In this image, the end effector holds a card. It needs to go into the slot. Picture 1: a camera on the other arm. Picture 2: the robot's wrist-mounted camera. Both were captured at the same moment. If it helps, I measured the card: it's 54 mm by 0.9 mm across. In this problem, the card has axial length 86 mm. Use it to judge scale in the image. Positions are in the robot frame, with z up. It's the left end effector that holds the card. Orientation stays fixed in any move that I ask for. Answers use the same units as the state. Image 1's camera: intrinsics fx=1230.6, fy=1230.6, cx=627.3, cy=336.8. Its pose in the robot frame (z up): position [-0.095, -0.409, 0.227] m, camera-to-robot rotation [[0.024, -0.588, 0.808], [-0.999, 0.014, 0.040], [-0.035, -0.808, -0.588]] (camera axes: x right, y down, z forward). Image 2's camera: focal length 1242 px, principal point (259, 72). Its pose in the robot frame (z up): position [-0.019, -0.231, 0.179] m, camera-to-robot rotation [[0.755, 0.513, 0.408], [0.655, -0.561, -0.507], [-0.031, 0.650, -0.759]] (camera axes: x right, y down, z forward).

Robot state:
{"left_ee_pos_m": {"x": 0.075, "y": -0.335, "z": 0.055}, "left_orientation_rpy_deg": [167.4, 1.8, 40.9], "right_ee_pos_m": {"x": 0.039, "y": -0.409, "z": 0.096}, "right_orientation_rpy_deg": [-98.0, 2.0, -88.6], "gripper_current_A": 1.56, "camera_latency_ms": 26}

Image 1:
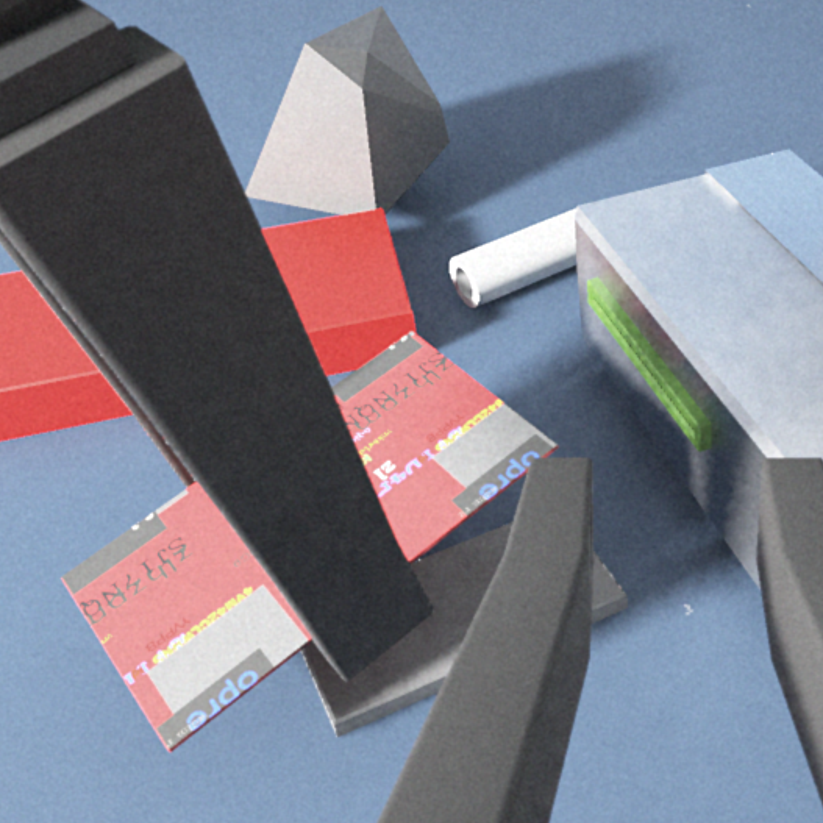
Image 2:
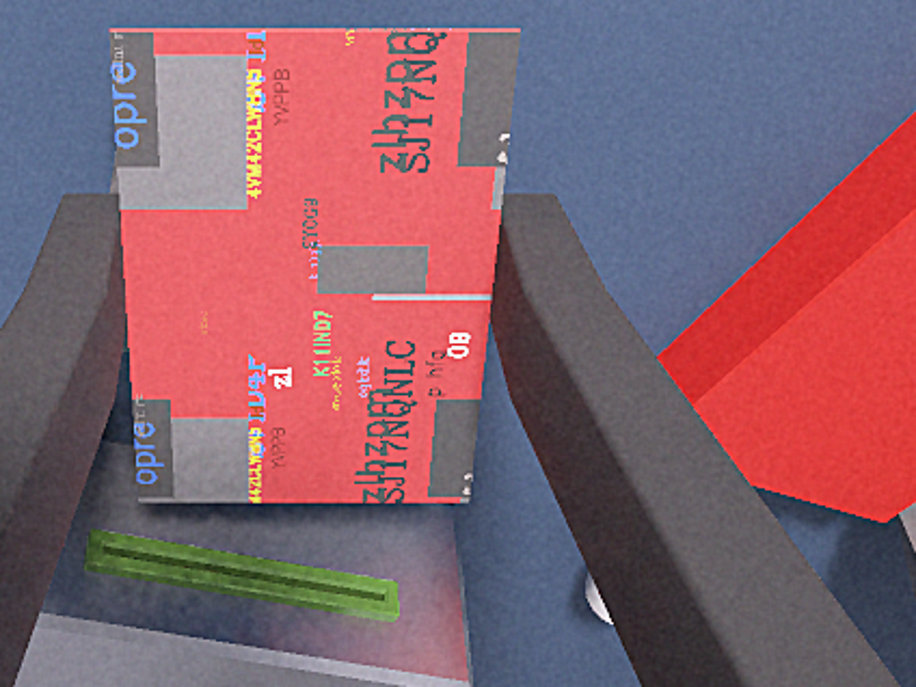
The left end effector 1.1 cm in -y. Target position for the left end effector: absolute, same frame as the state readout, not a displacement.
{"x": 0.075, "y": -0.346, "z": 0.055}
